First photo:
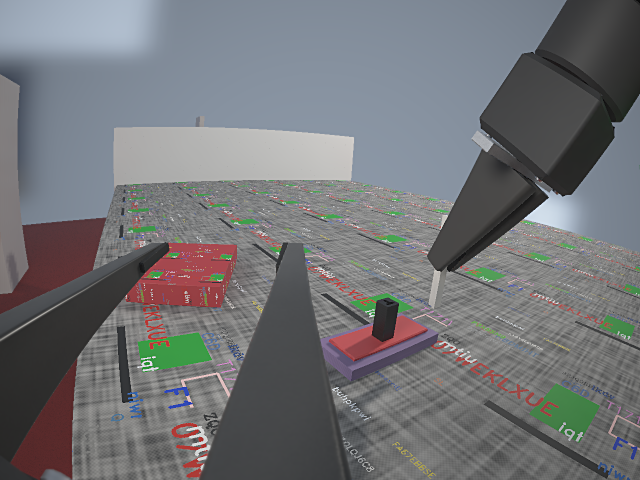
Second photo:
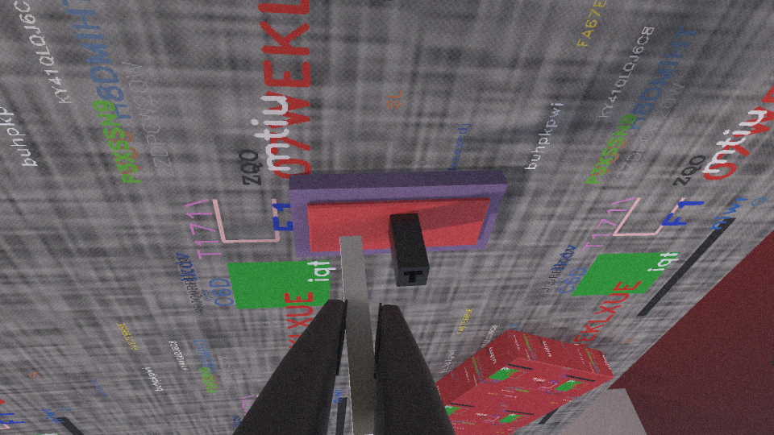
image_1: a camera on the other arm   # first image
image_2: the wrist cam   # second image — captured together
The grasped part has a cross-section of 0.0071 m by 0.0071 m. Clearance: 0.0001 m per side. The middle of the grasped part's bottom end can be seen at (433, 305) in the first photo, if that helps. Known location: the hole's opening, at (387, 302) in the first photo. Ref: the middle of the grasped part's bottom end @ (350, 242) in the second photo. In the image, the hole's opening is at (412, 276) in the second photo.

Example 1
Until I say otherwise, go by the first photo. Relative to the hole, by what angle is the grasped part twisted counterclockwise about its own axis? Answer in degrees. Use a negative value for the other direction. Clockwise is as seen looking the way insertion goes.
-1

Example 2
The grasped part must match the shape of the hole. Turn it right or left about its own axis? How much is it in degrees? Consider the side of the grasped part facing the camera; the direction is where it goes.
Right, 1 degree

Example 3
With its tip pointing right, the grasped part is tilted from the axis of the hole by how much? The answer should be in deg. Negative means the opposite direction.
0
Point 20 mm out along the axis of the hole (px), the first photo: (391, 275)
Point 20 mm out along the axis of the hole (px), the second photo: (421, 322)
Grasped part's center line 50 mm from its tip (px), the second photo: (362, 384)
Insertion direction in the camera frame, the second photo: [-0.11, -0.72, 0.68]
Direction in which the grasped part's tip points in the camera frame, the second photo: [-0.12, -0.72, 0.68]
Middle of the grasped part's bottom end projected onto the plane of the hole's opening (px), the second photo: (350, 242)
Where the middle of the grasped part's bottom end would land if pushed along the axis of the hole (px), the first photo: (433, 306)

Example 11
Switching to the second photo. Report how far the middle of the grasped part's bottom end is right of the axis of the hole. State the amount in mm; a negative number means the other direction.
-21

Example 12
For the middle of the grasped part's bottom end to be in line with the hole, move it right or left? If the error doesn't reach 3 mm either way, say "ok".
Right
